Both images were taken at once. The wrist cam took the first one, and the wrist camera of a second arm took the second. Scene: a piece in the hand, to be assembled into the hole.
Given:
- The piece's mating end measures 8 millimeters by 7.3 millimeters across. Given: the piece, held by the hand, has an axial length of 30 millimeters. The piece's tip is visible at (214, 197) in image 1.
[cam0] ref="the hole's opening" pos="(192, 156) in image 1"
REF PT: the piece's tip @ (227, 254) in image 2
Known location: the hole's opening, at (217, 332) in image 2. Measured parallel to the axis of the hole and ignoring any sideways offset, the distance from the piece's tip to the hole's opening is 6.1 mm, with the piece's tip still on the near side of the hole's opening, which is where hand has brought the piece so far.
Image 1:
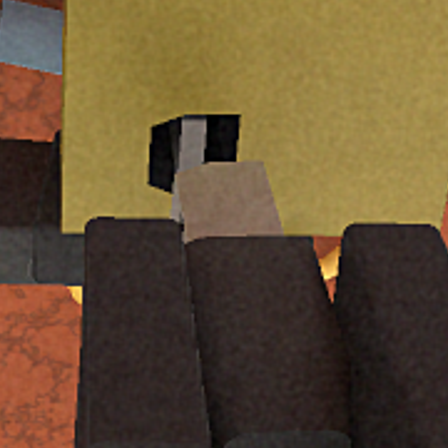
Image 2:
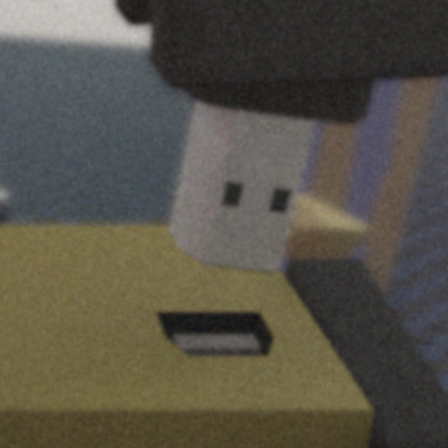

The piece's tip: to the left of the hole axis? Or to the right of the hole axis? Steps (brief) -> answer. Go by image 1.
Tip at (214, 197), hole at (192, 156)
Gap along the axis ≈ 6.1 mm
Pushed straight in, it lands at (206, 161)
Its miss has a component of 12.9 px right
Scale that way ≈ 11.32 px/mm
Offset = 12.9 / 11.32 = 1.1 mm
Final answer: right
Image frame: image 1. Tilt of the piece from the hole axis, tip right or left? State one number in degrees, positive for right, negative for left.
-1
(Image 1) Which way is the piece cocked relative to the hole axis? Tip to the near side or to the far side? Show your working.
Tip at (214, 197)
20 mm back along its center line: (254, 368)
If it were straight, that would be at (243, 341)
The difference has a component of 31.1 px to the far side
At about 10.82 px/mm, that's 31.1 / 10.82 = 2.9 mm
Its tail end leans asin(2.9 / 20) = 8° that way, so its tip points to the near side
Final answer: near side
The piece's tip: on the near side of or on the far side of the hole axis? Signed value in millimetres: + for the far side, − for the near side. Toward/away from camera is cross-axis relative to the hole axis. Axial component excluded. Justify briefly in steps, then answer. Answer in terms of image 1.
Image 1: tip at (214, 197), hole at (192, 156)
Image 2: tip at (227, 254), hole at (217, 332)
Let g be the gap along the axis, d the offset away from image 1's camera, and s the offset to the right in image 1
s ≈ 1.1 mm
In image 1 it looks 3.7 mm out along the axis: 0.5 g + 0.87 d - 0.01 s = 3.7
In image 2 it looks 6.1 mm out along the axis: 0.9 g + 0.21 d + 0.39 s = 6.1
Solving: g = 6.1 mm, d = 0.7 mm
Final answer: +0.7
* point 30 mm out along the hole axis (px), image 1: (232, 369)
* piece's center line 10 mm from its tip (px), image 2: (256, 127)
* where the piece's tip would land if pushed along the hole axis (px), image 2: (220, 325)
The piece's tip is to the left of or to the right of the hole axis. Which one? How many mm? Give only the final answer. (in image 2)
right, 0.1 mm
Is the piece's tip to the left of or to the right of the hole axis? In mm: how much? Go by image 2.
right, 0.1 mm
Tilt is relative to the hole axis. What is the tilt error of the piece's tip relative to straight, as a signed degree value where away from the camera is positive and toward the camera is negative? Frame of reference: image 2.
-5°
